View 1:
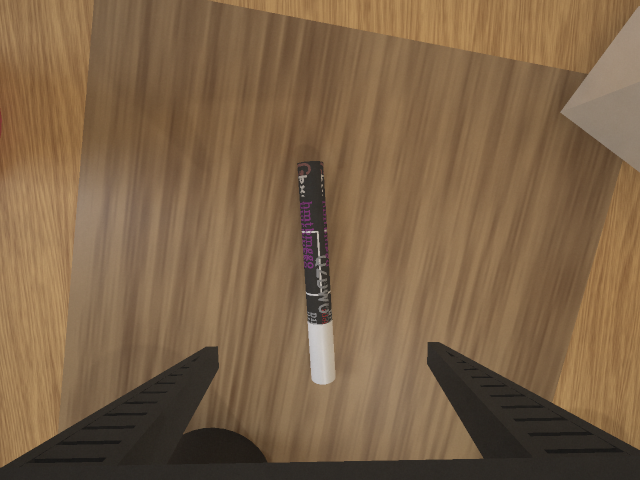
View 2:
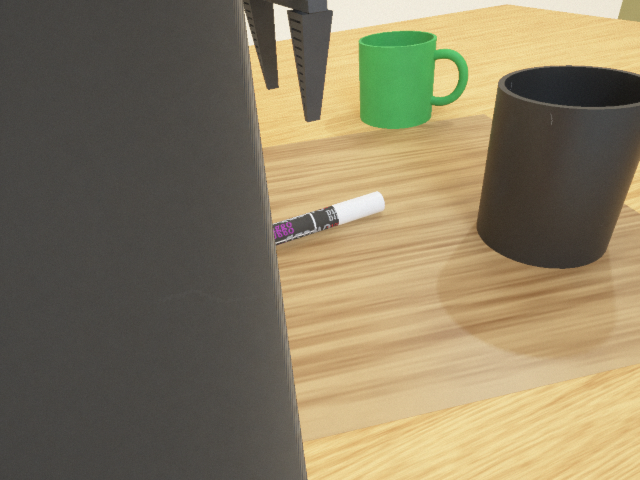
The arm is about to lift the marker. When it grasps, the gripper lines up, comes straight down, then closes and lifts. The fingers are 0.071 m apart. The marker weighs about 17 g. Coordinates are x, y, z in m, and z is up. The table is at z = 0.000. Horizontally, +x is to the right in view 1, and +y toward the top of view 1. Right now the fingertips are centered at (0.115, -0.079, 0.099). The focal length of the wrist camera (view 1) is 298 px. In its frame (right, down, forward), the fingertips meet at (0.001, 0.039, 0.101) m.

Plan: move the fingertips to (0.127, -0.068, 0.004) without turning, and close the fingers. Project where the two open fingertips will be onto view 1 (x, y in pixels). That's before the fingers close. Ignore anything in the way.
(284, 267) and (393, 265)

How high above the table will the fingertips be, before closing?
0.004 m

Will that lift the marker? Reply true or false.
true

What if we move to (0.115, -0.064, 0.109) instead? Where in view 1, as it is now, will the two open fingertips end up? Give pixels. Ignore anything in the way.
(205, 324) and (441, 320)

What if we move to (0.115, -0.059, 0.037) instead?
(255, 262) and (387, 260)
